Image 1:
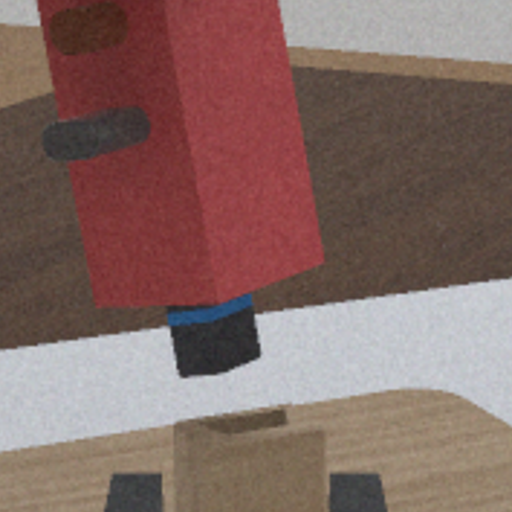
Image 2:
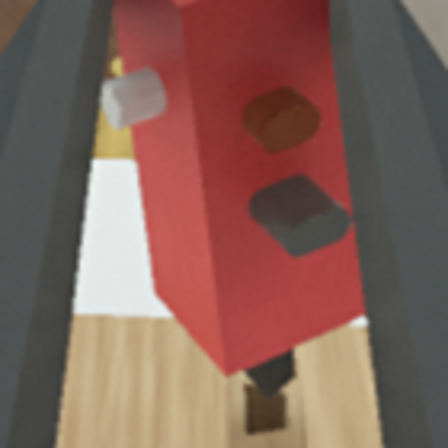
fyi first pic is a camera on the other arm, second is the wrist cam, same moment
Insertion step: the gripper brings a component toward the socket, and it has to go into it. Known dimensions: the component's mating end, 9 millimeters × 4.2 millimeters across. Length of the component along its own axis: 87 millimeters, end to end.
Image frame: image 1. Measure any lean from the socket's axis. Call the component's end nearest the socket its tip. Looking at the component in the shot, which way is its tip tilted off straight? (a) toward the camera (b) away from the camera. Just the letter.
a
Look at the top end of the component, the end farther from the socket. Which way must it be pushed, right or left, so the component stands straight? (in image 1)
Right
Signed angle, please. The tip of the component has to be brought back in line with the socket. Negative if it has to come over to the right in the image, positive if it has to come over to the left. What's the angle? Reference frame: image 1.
9°
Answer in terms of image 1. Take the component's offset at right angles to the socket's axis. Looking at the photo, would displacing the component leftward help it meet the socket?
No
